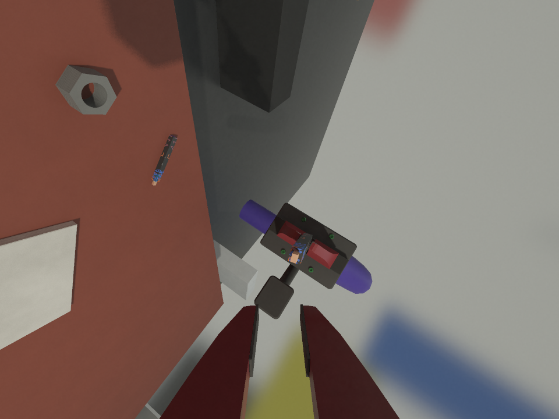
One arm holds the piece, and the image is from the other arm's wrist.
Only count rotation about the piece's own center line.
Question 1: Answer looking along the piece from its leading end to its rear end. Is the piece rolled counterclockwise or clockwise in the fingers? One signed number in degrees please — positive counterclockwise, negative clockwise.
15.3
